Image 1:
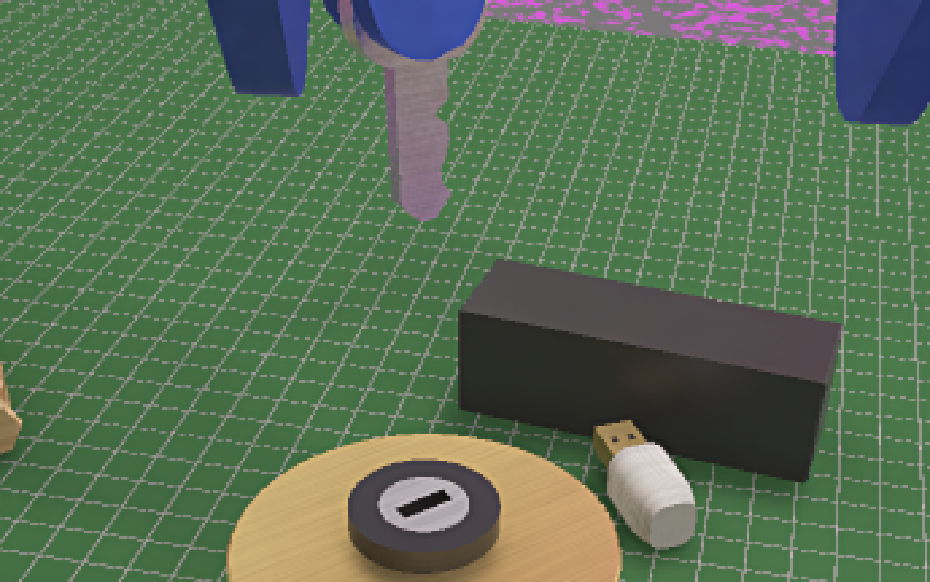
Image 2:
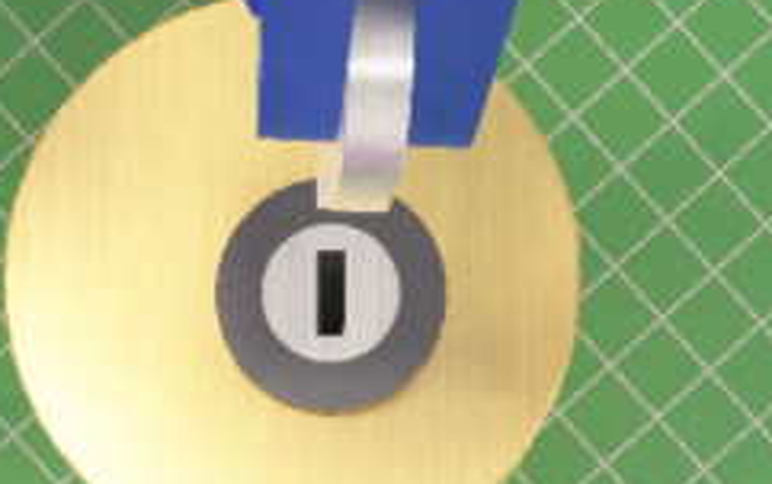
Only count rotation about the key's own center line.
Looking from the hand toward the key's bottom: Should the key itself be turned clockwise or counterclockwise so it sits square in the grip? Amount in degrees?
0°

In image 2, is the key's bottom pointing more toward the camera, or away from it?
away
